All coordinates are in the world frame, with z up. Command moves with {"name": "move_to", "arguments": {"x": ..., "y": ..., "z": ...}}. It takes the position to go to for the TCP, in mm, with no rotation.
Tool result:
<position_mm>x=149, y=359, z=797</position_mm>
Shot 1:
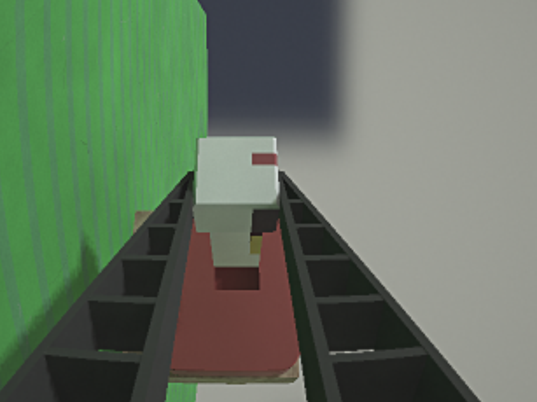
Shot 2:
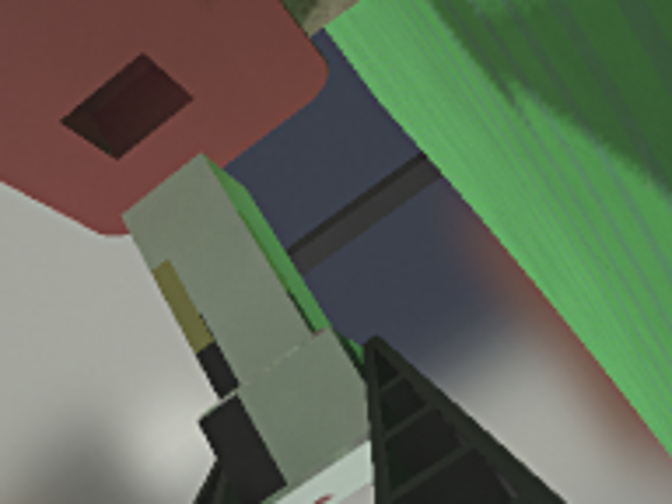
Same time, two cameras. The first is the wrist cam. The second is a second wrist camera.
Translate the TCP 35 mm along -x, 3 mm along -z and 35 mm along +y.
{"name": "move_to", "arguments": {"x": 114, "y": 394, "z": 794}}
